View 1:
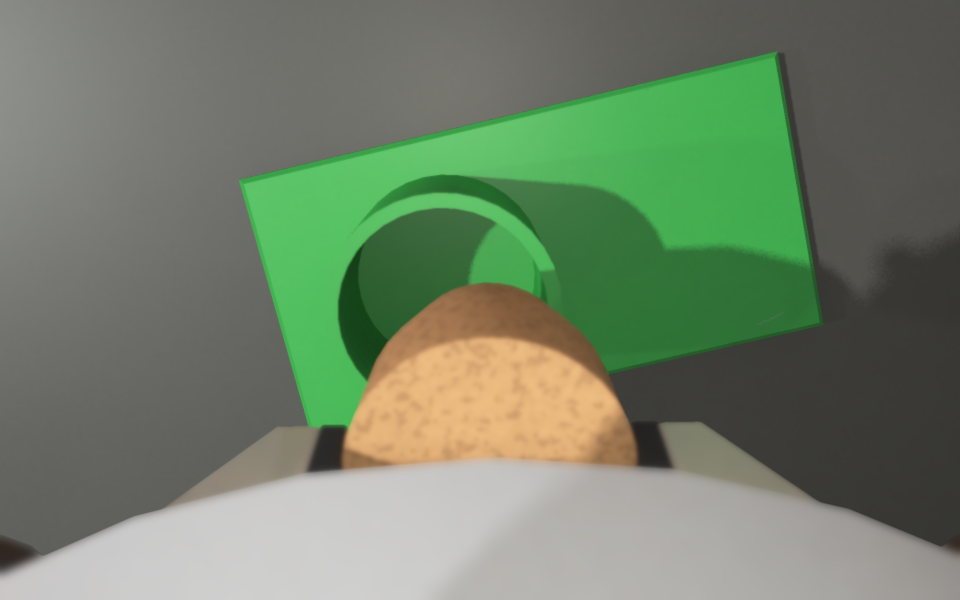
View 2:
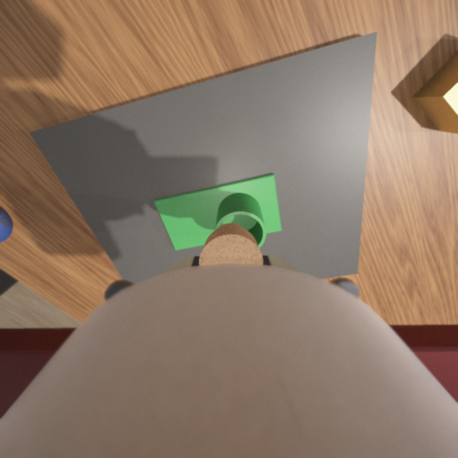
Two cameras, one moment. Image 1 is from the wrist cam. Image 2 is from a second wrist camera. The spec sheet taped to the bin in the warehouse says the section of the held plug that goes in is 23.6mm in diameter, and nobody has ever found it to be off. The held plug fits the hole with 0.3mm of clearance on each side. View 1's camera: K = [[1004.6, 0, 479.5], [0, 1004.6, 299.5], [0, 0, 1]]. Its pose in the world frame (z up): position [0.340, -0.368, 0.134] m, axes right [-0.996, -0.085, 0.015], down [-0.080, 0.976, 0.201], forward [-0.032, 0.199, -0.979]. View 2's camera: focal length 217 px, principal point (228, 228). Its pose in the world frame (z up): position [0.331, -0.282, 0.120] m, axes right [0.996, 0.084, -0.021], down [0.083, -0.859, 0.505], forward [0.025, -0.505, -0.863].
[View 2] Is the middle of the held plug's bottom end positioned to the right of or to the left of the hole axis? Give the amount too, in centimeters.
left, 0.49 cm
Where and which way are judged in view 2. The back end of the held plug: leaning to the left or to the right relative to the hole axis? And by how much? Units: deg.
right, 1°
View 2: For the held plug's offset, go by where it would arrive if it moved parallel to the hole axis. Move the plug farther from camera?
Yes
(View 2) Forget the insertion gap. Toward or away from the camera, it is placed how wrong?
Too much toward the camera
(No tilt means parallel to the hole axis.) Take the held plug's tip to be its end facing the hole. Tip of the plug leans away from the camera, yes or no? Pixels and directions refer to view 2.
Yes
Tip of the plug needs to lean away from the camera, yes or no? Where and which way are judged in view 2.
No
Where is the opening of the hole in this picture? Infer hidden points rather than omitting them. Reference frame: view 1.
(443, 312)
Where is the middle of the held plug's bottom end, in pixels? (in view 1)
(488, 361)
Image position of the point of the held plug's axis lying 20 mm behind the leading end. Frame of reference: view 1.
(489, 455)
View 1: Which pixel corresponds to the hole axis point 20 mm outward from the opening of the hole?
(438, 357)
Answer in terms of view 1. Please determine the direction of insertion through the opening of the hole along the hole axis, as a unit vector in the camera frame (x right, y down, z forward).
[-0.02, -0.20, 0.98]
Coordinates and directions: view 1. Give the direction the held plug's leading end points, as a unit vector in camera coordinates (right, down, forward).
[0.00, -0.36, 0.93]
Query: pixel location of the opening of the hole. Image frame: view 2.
(240, 234)
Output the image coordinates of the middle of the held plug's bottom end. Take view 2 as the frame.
(230, 240)
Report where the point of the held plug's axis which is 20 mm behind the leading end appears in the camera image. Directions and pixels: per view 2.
(231, 260)
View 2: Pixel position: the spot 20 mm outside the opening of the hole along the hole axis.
(241, 257)
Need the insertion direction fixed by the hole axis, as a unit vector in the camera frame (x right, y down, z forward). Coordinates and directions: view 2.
[0.02, -0.50, 0.86]
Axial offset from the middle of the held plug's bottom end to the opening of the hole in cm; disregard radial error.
1.01 cm
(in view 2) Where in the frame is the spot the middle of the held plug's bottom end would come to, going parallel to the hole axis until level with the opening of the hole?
(231, 229)
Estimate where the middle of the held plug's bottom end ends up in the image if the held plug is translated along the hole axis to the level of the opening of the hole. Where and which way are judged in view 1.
(486, 338)
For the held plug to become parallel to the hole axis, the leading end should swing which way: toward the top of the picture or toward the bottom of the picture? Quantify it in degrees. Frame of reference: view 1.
down, 9°
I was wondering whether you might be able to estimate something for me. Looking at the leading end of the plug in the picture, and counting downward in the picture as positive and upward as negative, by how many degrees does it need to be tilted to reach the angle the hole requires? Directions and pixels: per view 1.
+9°
